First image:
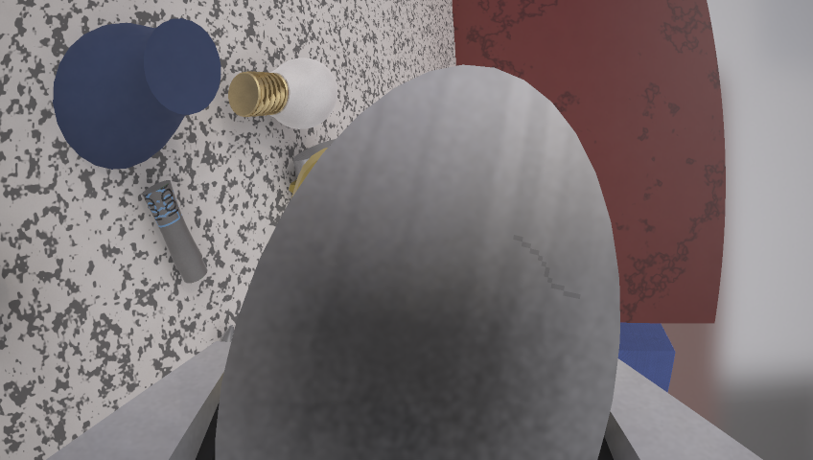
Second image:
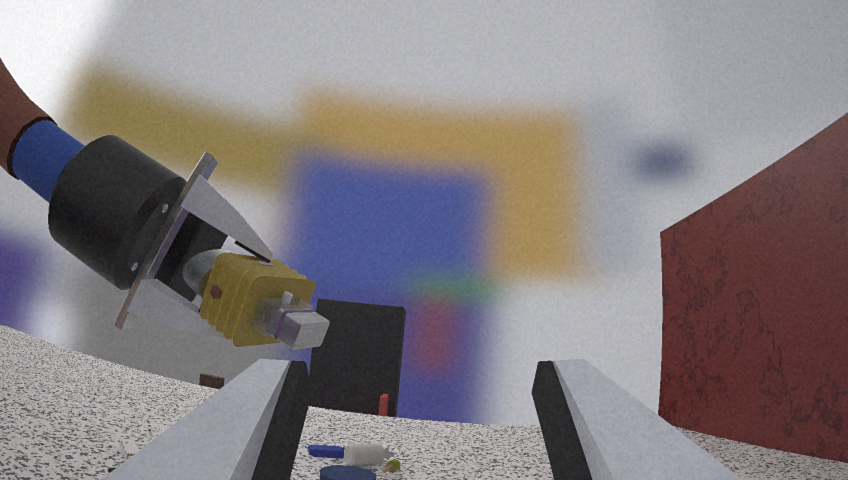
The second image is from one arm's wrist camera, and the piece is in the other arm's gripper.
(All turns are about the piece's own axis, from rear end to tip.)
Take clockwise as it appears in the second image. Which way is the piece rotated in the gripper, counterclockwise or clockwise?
Counterclockwise
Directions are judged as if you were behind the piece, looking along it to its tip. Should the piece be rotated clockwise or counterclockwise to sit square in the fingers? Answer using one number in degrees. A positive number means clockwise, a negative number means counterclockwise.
-13
